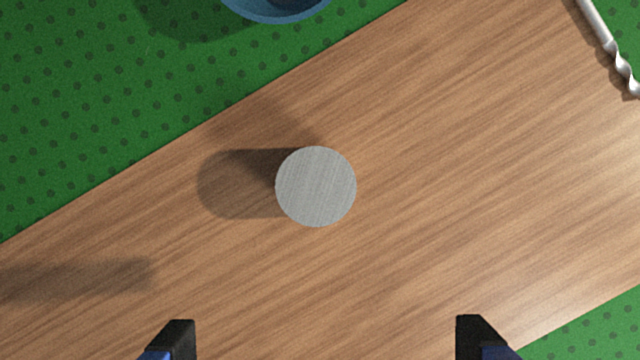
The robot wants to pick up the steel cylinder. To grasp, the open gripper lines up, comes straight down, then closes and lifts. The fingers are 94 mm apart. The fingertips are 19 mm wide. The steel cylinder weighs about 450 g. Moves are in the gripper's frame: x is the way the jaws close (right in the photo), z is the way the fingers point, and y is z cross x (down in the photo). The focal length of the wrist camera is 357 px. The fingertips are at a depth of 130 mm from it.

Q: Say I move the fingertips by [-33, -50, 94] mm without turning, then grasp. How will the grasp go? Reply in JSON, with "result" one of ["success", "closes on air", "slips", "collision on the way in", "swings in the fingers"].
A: {"result": "collision on the way in"}

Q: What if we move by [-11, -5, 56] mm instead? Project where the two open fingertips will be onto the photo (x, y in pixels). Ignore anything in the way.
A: [213, 279] and [393, 276]

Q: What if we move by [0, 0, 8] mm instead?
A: [205, 336] and [448, 332]

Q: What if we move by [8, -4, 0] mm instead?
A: [217, 337] and [476, 332]

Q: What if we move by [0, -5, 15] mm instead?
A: [208, 315] and [441, 311]

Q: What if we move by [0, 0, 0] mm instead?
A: [196, 346] and [454, 342]

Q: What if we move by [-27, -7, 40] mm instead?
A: [167, 288] and [365, 285]
